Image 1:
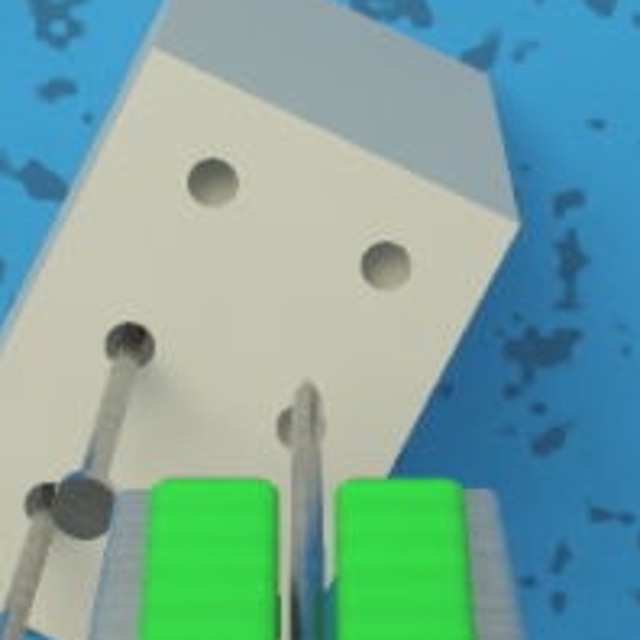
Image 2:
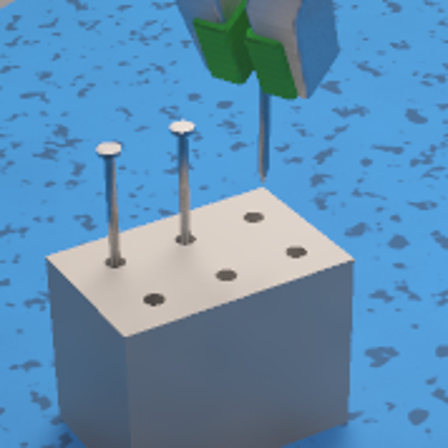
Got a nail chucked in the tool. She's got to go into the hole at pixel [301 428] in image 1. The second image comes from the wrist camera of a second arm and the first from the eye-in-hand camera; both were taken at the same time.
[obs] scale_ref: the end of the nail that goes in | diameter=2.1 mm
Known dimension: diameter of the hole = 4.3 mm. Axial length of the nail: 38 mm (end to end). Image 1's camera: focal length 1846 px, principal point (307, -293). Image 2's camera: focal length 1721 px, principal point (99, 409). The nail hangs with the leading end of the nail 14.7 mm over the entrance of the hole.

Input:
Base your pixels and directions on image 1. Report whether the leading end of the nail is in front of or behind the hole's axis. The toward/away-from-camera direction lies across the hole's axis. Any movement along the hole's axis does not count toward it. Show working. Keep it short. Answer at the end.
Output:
Image 1: leading end at (307, 379), hole at (301, 428)
Image 2: leading end at (262, 183), hole at (226, 275)
Let g be the gap along the axis, d the offset away from image 1's camera, and s the offset to the right in image 1
s ≈ 0.2 mm
In image 1 it looks -3.4 mm out along the axis: 0.47 g + 0.88 d = -3.4
In image 2 it looks 17.3 mm out along the axis: 0.85 g - 0.42 d - 0.32 s = 17.3
Solving: g = 14.7 mm, d = -11.7 mm
Answer: in front
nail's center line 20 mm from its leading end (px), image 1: (307, 529)
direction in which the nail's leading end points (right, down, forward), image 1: [0.00, -0.12, 0.99]
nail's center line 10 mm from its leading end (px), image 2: (264, 137)
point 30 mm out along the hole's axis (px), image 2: (224, 135)
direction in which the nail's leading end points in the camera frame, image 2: [0.03, 0.79, 0.61]
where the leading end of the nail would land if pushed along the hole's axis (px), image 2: (262, 249)
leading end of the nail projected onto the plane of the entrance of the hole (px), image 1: (312, 295)
